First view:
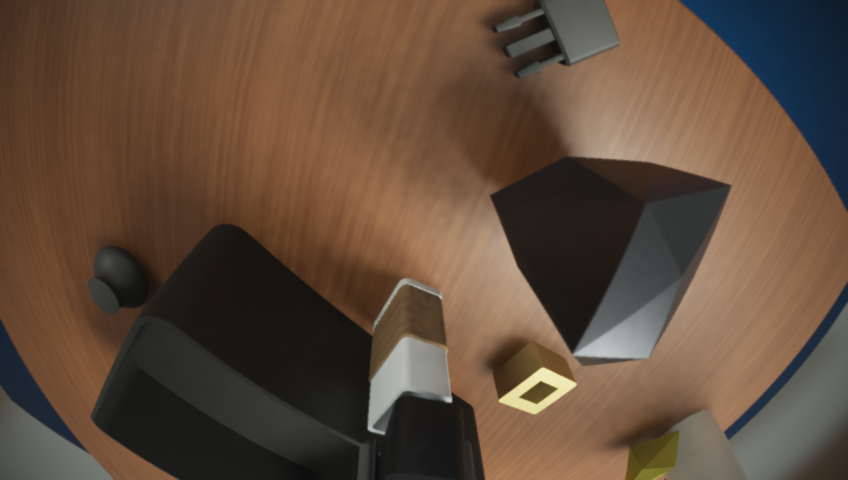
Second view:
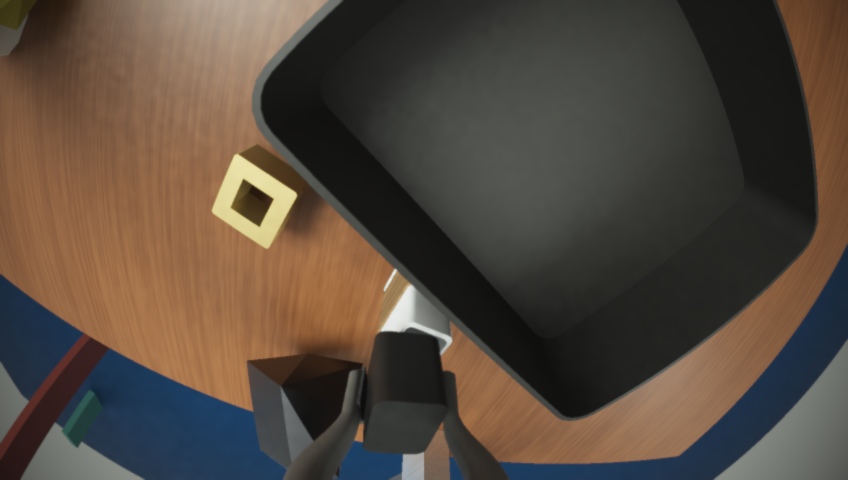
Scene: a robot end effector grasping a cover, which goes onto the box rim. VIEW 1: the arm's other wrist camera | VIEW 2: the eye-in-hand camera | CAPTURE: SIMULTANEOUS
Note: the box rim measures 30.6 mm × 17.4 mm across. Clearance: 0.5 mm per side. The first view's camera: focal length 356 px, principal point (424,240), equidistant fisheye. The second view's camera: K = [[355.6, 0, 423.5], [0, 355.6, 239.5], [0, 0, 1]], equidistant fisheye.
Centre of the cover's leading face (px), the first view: (419,429)
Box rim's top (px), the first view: (407,416)
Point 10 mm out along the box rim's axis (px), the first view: (407,442)
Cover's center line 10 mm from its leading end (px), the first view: (417,454)
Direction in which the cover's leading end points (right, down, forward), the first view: [0.04, -0.43, 0.90]
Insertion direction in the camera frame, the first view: [-0.04, -0.50, 0.87]
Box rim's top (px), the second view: (410,357)
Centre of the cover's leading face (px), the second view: (399,365)
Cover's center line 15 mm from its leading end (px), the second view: (400,401)
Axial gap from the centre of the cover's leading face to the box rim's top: 4.6 mm
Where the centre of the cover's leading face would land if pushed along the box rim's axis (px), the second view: (400,355)
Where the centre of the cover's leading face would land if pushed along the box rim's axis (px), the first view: (418,417)
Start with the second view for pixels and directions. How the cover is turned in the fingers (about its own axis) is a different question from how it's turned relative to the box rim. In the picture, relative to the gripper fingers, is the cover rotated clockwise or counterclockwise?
It's rotated clockwise.
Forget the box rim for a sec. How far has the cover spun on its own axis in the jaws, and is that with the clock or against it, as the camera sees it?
13 degrees with the clock
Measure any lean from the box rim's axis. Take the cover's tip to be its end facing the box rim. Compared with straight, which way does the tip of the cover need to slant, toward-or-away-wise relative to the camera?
Away from the camera
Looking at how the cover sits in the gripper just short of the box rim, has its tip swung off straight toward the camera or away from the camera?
Its tip has swung 4° toward the camera.
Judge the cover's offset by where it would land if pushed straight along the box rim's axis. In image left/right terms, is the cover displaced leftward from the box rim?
Yes
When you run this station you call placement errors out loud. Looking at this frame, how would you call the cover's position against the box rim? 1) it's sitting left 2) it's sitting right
1
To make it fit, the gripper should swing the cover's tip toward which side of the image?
Right
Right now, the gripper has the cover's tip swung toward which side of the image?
Left
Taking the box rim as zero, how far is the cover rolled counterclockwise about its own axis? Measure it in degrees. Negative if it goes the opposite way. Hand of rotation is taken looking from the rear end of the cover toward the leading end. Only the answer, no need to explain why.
15
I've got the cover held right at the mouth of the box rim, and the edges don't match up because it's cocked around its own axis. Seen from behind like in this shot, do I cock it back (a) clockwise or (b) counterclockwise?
a
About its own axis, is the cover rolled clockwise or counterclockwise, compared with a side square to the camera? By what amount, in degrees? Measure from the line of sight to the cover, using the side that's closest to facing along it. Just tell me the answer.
12° clockwise
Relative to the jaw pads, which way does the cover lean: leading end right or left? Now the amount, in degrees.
4° left
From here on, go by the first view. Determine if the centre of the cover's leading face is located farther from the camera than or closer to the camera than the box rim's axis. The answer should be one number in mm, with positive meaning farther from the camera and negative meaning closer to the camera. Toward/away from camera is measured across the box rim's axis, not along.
1.0
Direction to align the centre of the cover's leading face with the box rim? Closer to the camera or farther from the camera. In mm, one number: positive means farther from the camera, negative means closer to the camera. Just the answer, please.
-1.0
